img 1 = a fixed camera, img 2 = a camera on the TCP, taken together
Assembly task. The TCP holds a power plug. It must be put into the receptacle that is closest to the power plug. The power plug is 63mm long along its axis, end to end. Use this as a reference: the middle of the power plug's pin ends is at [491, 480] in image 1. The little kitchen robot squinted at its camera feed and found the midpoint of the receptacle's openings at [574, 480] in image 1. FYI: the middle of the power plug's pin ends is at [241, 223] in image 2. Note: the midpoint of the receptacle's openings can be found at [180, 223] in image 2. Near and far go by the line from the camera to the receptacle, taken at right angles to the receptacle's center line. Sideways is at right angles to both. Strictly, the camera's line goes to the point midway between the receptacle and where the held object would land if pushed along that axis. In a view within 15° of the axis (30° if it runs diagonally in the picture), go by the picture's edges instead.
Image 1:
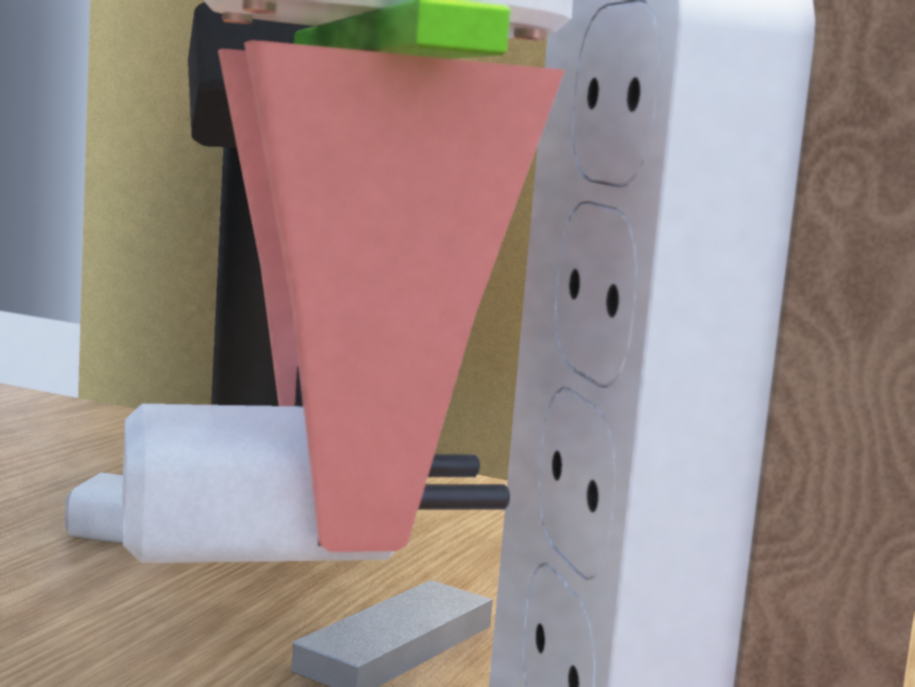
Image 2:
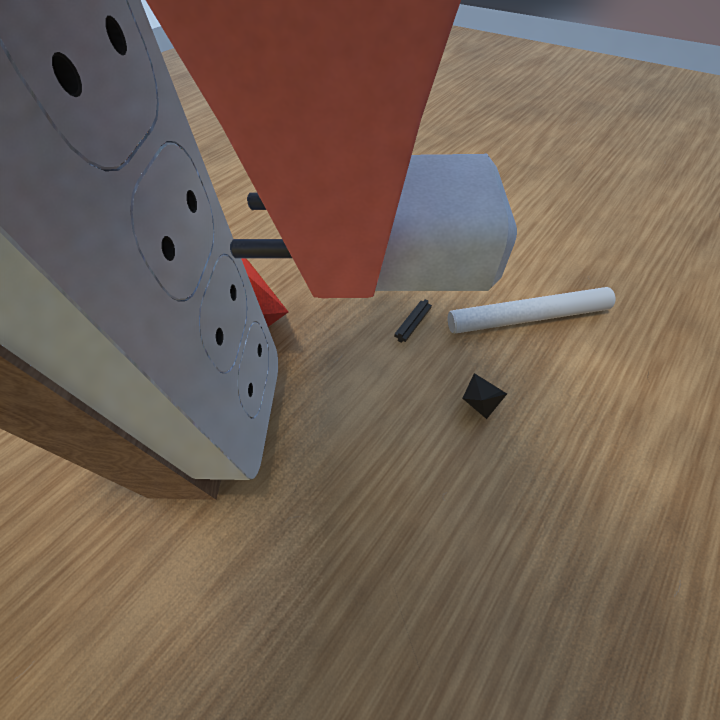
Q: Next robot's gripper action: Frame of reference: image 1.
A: It's lined up and straight, so slide it straight in.

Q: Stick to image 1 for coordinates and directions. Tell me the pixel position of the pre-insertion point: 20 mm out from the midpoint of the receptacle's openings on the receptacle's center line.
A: [466, 479]

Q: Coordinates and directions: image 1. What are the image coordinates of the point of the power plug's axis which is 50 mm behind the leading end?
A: [203, 479]

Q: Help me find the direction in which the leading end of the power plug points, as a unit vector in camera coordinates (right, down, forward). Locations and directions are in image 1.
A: [0.96, 0.03, 0.26]

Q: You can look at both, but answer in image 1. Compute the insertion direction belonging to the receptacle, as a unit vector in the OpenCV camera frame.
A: [0.96, 0.03, 0.26]

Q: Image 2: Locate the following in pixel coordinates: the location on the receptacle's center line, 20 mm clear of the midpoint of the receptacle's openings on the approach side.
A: [259, 222]

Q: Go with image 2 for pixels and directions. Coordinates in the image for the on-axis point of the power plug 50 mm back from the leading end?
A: [443, 222]

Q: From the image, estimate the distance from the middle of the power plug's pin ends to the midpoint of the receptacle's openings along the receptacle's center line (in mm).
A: 15.4 mm

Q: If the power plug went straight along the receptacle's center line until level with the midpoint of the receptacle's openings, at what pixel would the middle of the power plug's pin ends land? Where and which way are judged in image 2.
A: [181, 224]

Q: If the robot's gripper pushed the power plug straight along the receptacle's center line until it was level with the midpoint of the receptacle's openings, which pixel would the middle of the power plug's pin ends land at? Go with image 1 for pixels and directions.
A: [573, 481]
